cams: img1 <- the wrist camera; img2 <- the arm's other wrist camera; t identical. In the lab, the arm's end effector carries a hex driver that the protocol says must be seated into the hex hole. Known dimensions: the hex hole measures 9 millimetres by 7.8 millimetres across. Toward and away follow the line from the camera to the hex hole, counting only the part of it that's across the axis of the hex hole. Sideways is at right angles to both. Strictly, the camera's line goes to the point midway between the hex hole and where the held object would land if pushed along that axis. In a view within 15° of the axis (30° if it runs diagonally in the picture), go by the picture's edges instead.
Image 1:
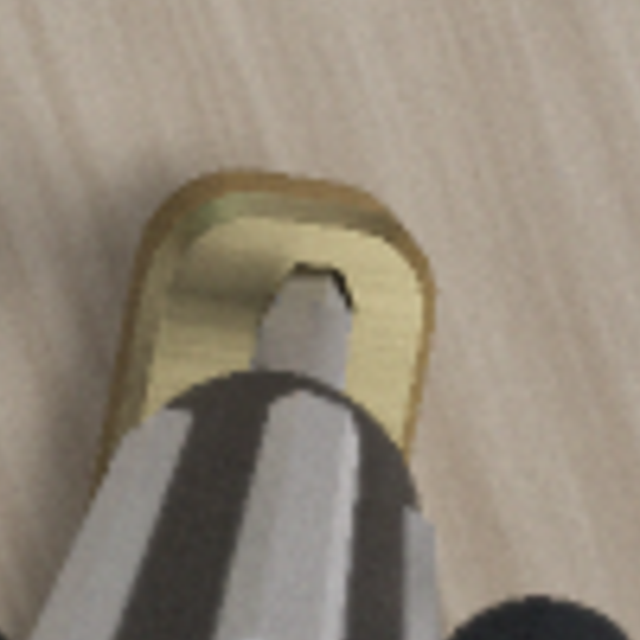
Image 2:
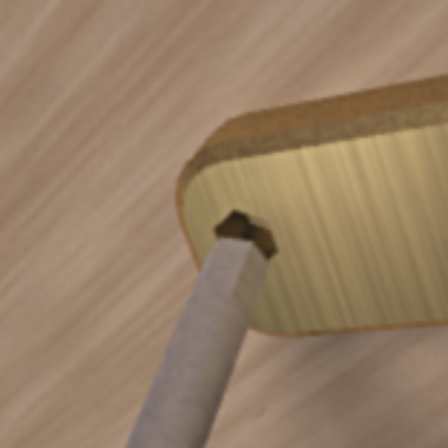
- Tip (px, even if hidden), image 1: (309, 314)
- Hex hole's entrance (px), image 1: (311, 305)
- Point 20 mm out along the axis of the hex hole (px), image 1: (354, 379)
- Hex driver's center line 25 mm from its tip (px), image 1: (291, 397)
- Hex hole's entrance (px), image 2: (245, 239)
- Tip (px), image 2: (239, 257)
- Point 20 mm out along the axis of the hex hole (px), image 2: (186, 322)
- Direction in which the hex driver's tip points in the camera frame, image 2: [0.36, -0.66, 0.66]
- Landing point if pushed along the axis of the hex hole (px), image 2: (247, 245)
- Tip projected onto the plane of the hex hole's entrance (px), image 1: (303, 304)

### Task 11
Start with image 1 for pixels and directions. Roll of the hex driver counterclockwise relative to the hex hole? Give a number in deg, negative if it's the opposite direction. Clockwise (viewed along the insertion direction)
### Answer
11

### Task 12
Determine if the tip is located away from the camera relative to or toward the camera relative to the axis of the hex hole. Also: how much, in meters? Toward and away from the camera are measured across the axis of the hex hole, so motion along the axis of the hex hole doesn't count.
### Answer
Toward, 0.0006 m

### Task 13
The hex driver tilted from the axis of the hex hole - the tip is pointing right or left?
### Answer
Right

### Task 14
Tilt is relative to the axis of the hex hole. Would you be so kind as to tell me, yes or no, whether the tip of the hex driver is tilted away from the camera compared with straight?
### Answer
Yes
